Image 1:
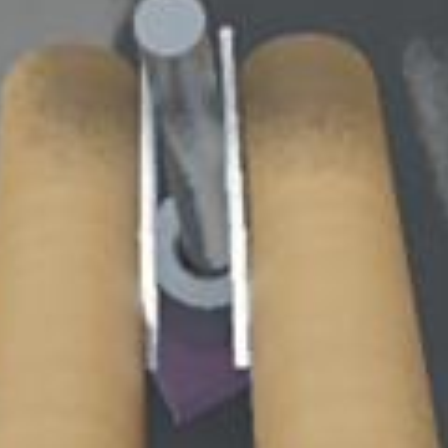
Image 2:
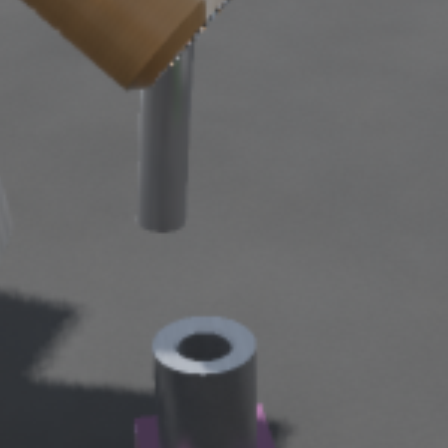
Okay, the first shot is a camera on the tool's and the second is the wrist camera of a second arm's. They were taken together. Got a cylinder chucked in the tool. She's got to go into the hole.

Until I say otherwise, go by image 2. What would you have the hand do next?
Swing the cylinder's tail end 4° to the left and 3° toward the viewer, pivoting on its bottom. Shift the cylinder 3.8 mm to the right and 1.0 mm toward the viewer. Then push it straight in.
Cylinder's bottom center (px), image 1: [212, 239]
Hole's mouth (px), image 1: [207, 244]
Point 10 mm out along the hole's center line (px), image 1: [207, 205]
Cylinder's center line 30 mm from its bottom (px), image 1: [181, 83]
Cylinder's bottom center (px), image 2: [161, 221]
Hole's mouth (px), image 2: [204, 344]
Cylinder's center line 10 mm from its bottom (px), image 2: [164, 124]
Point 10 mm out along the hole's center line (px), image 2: [201, 257]
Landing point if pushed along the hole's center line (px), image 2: [166, 339]
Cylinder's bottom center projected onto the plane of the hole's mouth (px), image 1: [213, 291]
